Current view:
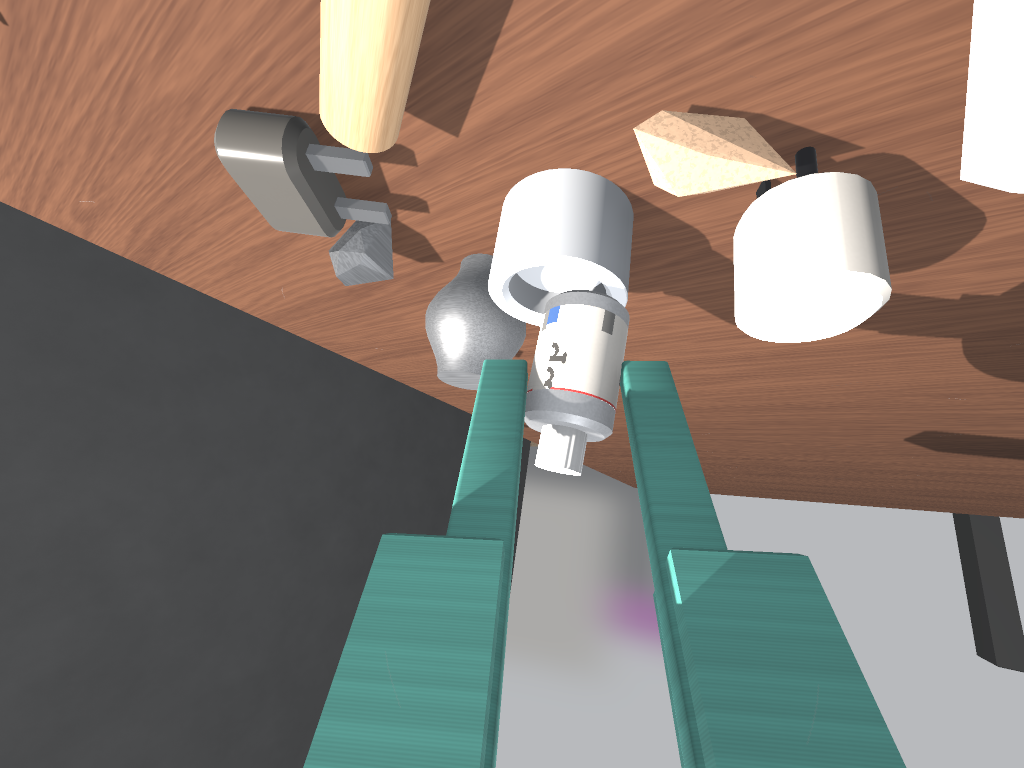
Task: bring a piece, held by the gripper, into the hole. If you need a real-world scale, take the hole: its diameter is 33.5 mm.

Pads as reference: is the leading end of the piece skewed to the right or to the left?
Right
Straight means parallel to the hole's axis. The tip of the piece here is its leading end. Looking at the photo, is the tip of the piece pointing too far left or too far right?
It's pointing too far right.
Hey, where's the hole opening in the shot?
(556, 298)
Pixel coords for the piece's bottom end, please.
(587, 309)
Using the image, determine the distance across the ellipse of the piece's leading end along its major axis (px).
72
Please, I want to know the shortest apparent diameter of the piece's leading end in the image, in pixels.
35
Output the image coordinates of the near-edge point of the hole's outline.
(557, 269)
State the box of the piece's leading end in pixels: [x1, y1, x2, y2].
[552, 289, 624, 326]
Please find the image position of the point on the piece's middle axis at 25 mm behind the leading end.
(574, 377)
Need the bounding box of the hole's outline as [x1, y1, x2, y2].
[507, 269, 605, 321]
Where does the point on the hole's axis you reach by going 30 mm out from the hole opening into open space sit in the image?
(545, 380)
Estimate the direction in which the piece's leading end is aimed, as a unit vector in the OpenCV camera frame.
[0.22, -0.93, 0.29]
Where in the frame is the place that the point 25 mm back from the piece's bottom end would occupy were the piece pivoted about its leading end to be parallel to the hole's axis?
(580, 378)
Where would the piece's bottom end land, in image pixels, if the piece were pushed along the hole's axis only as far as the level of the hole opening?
(588, 301)
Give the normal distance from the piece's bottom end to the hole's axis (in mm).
11
